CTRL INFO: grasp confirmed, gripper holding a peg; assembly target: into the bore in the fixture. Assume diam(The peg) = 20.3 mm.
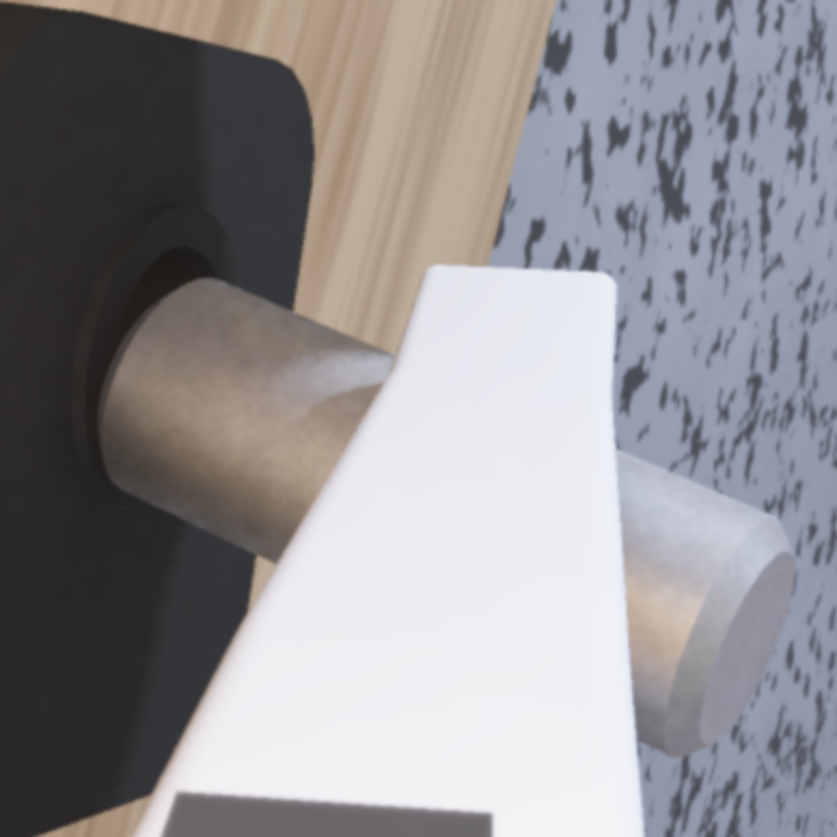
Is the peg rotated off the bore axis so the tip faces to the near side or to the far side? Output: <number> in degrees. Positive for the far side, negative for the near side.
+2
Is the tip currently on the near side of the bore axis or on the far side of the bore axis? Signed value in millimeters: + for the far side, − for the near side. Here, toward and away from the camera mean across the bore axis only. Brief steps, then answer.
Tip at (156, 377), bore at (168, 358)
Gap along the axis ≈ 1.8 mm
Pushed straight in, it lands at (139, 374)
Its miss has a component of 25.7 px to the near side
Scale that way ≈ 5.38 px/mm
Offset = 25.7 / 5.38 = 4.8 mm
=> -4.8
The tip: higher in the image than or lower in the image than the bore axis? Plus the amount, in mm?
Lower, 1.9 mm
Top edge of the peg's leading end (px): (189, 292)
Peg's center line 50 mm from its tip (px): (655, 605)
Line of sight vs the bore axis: 61°
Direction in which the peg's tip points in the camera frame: [-0.84, -0.33, 0.44]
